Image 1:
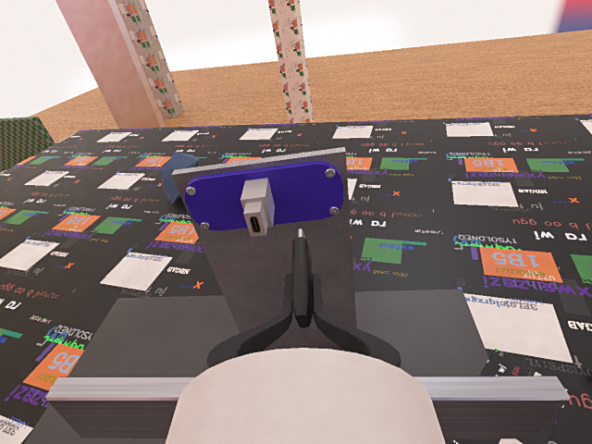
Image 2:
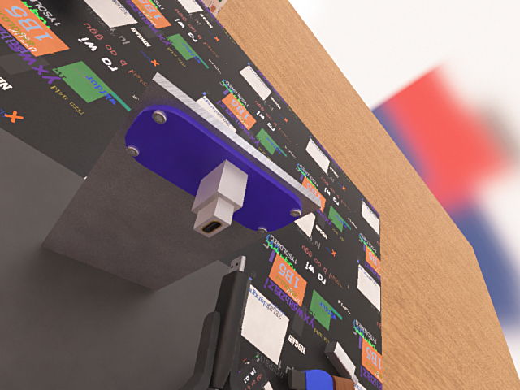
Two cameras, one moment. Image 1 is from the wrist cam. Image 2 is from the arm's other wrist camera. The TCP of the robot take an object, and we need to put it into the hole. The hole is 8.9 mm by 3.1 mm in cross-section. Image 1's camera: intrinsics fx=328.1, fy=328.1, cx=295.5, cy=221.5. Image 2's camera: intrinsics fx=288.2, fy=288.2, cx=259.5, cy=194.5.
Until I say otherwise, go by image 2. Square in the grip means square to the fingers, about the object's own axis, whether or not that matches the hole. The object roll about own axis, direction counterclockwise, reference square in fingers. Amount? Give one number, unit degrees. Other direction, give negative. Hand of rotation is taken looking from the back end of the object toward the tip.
13
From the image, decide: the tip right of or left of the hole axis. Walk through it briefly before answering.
Tip at [238, 258], hole at [211, 227]
Gap along the axis ≈ 1.2 mm
Pushed straight in, it lands at [239, 256]
Its miss has a component of 33.1 px right
Scale that way ≈ 2.72 px/mm
Offset = 33.1 / 2.72 = 12.2 mm
Answer: right
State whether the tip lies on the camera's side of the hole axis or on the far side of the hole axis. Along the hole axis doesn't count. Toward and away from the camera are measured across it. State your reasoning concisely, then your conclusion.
Image 2: tip at [238, 258], hole at [211, 227]
Image 1: tip at [301, 235], hole at [255, 224]
Let g be the gap along the axis, d the offset away from image 2's camera, and s the offset to the right in image 2
s ≈ 12.2 mm
In image 2 it looks 9.6 mm out along the axis: 0.84 g + 0.54 d - 0.04 s = 9.6
In image 1 it looks 20.6 mm across the axis (right is positive): 0.79 d + 0.61 s = 20.6
Solving: g = 1.3 mm, d = 16.7 mm
Answer: far side
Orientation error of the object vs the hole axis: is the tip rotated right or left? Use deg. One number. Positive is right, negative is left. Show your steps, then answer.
Tip at [238, 258]
30 mm back along its center line: [221, 342]
If it were straight, that would be at [225, 342]
The difference has a component of 3.2 px left
At about 3.09 px/mm, that's 3.2 / 3.09 = 1.0 mm
Its back end leans asin(1.0 / 30) = 2° that way, so its tip points right
Answer: 2
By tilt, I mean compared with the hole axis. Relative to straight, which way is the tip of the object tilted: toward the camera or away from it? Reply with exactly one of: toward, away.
toward
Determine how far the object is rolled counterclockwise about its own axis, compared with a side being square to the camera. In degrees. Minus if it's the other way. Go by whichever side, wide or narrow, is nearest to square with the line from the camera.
-28
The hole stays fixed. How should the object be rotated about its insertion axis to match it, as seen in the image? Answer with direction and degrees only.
clockwise 6 degrees
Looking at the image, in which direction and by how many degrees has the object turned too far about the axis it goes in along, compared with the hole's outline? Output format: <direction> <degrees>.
counterclockwise 6
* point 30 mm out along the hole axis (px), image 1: [246, 276]
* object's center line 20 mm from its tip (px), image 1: [302, 270]
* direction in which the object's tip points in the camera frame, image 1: [0.01, -0.65, 0.76]
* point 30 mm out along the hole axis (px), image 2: [188, 315]
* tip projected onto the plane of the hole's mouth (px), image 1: [301, 233]
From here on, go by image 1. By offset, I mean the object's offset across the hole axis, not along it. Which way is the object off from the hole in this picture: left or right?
right
